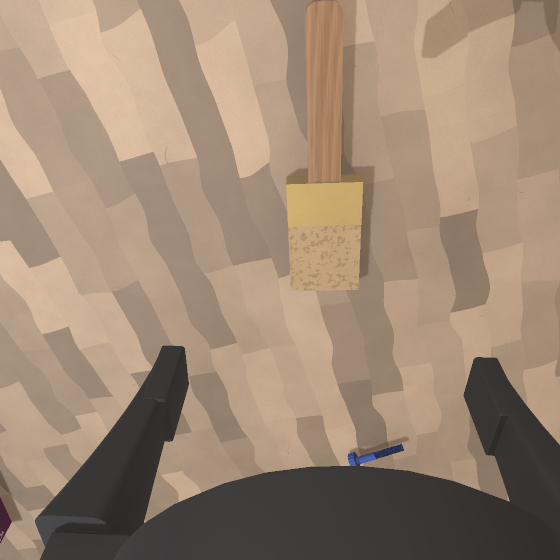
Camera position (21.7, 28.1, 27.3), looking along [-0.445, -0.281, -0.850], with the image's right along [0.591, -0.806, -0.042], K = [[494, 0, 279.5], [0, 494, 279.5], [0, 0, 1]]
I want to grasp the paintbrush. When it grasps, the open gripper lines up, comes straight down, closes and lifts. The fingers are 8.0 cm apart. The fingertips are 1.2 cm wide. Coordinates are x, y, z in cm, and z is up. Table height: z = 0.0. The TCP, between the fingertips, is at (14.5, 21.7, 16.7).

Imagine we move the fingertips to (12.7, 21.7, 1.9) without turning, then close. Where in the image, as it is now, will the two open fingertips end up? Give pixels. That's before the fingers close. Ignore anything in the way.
(223, 207) and (367, 211)

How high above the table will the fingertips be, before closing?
1.9 cm

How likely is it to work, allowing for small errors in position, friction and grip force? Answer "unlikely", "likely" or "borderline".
unlikely

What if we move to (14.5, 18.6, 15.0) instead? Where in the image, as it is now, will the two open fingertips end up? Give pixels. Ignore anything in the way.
(276, 375) and (518, 384)
